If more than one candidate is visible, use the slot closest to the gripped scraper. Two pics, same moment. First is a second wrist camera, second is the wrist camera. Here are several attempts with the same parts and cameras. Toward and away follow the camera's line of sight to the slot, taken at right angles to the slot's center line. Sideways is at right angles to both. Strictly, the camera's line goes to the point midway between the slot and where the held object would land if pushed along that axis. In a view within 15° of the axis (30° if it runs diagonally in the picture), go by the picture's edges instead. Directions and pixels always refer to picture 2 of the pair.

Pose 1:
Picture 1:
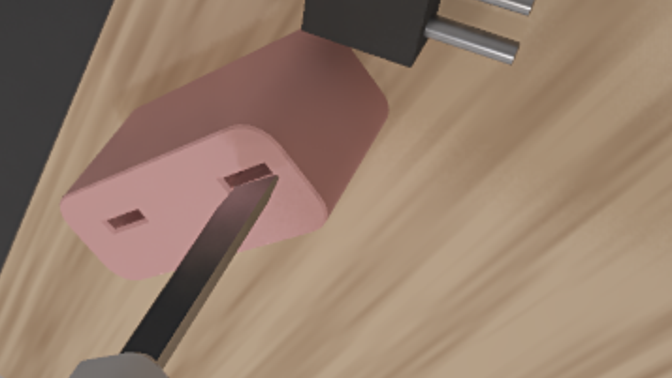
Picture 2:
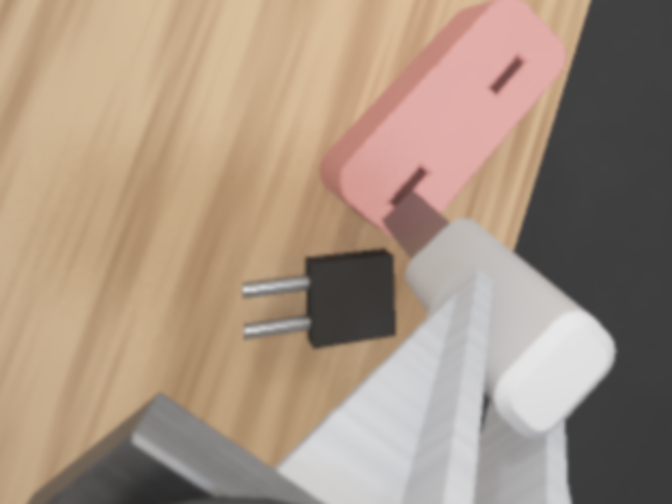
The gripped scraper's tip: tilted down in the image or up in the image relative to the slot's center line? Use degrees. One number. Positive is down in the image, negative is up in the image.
-5
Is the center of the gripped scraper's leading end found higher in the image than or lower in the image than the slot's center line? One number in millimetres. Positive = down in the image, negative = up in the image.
4
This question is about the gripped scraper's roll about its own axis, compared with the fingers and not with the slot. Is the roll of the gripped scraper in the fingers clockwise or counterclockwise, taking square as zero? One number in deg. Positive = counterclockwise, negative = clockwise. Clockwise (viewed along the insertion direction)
-5
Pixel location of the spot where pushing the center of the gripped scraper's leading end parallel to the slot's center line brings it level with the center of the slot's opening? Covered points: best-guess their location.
(395, 204)
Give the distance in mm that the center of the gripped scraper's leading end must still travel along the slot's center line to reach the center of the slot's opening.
4 mm

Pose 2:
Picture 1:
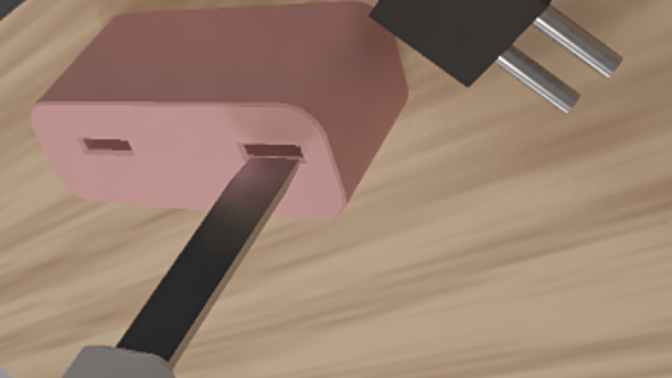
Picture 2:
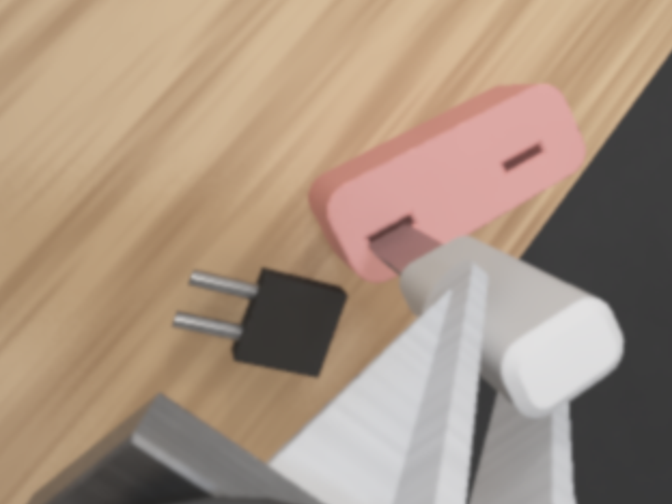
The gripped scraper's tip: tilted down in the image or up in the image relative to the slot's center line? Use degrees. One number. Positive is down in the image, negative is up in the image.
0
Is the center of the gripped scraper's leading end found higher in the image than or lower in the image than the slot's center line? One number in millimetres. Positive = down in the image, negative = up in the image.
1
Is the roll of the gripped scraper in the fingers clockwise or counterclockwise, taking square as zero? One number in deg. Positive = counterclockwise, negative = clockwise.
-22
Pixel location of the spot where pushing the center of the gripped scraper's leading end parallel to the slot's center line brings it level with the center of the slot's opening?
(385, 235)
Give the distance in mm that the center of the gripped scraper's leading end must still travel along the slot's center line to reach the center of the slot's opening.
2 mm

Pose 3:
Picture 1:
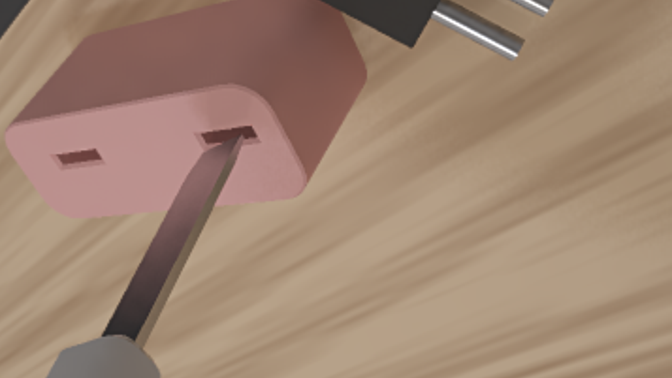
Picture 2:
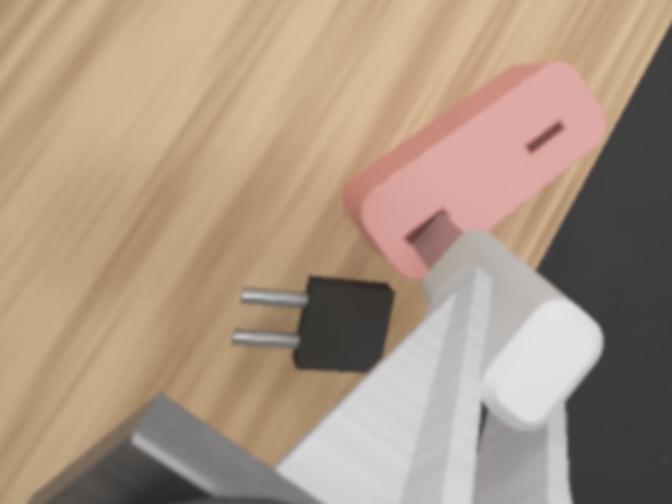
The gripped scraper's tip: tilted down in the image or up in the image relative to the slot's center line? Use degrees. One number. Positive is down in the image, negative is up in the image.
-1
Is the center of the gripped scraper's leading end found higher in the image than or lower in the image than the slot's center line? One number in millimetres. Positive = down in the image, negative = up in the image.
0
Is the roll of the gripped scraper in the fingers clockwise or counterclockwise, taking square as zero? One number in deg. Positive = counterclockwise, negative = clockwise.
0
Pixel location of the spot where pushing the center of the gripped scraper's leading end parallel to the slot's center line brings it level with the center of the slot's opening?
(426, 227)
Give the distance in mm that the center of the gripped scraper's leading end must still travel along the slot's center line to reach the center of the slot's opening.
2 mm

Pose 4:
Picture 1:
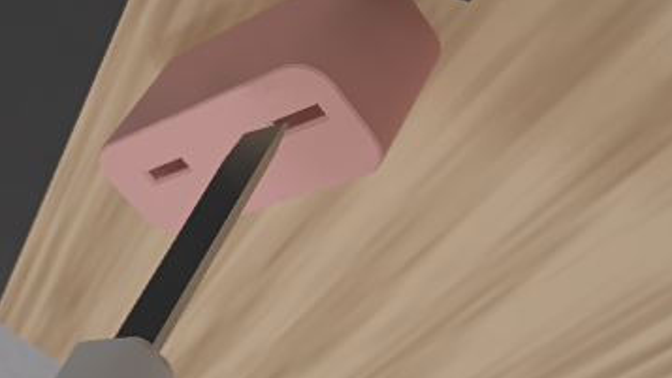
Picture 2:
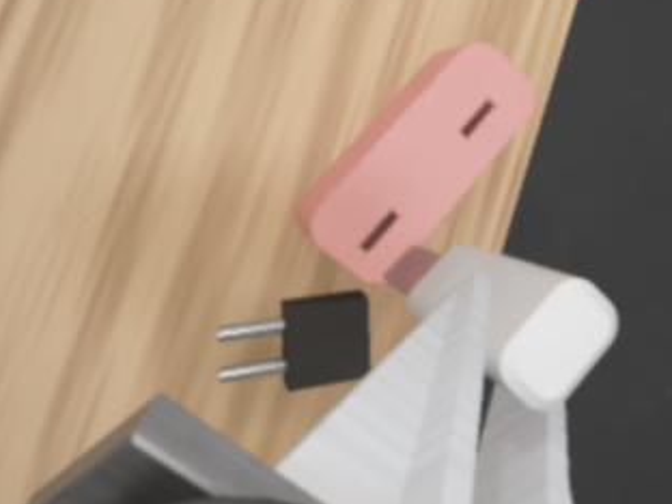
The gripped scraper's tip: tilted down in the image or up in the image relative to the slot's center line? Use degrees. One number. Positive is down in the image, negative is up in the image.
3
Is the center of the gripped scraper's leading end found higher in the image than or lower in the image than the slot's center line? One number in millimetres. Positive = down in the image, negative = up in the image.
7
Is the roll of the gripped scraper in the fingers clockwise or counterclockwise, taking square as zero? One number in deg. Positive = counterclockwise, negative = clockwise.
-4
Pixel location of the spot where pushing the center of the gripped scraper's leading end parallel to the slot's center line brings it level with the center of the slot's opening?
(388, 255)
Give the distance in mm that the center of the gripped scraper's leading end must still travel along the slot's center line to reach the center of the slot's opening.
12 mm

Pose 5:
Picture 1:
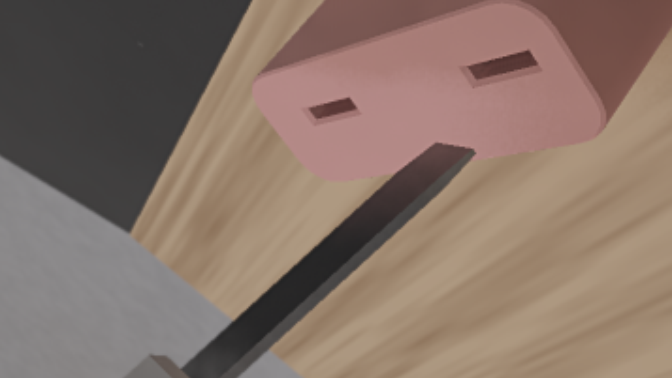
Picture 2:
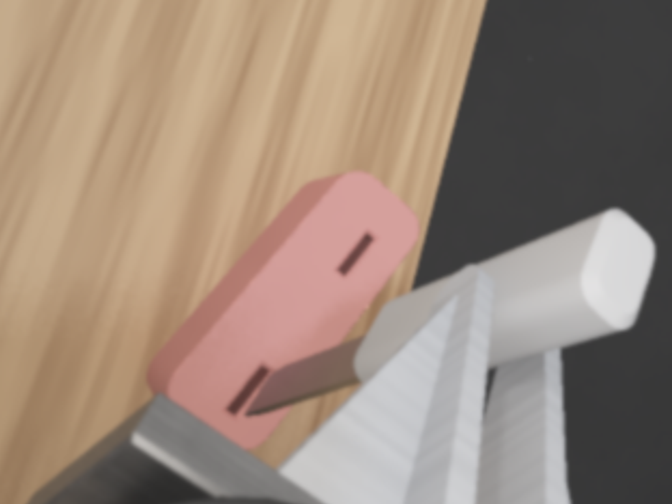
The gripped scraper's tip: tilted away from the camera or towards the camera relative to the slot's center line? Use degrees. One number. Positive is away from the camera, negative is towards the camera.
-3
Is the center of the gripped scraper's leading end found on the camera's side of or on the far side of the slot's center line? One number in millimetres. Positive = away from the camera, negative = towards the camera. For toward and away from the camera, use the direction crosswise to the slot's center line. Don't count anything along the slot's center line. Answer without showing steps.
-2
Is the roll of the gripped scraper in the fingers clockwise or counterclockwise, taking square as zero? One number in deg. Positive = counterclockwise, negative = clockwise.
0
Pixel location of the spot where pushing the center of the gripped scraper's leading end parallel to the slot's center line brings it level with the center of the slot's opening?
(242, 386)
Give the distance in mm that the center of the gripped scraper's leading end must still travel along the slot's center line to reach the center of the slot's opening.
17 mm

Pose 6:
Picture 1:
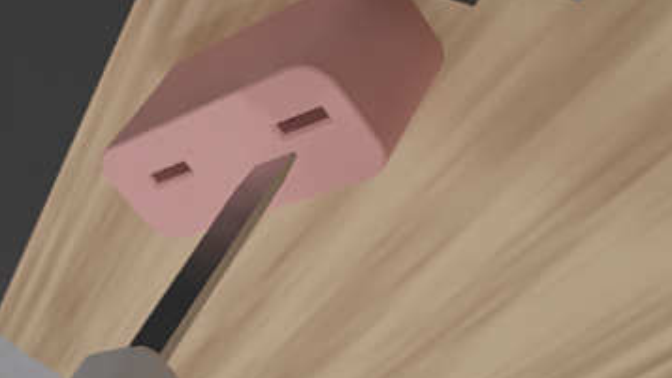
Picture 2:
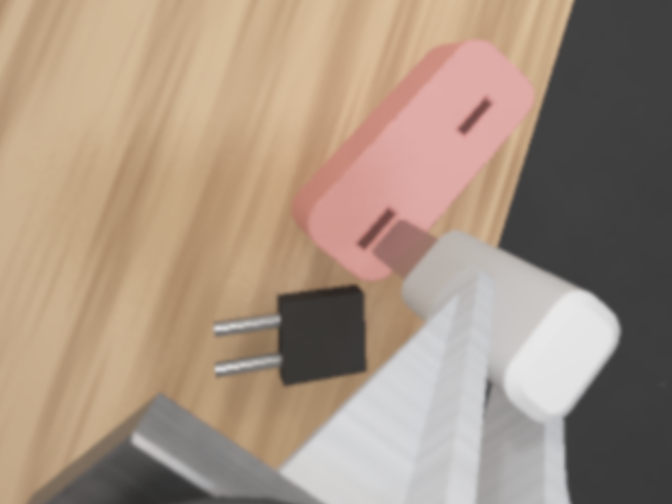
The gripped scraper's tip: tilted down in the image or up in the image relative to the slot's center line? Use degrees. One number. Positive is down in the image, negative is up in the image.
0
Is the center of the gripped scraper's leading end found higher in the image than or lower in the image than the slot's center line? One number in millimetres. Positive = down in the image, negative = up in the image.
0
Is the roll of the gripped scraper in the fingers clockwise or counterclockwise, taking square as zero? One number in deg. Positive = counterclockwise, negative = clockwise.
0
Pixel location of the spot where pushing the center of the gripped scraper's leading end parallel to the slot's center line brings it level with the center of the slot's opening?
(377, 229)
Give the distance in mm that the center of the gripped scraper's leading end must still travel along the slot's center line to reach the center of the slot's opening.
12 mm
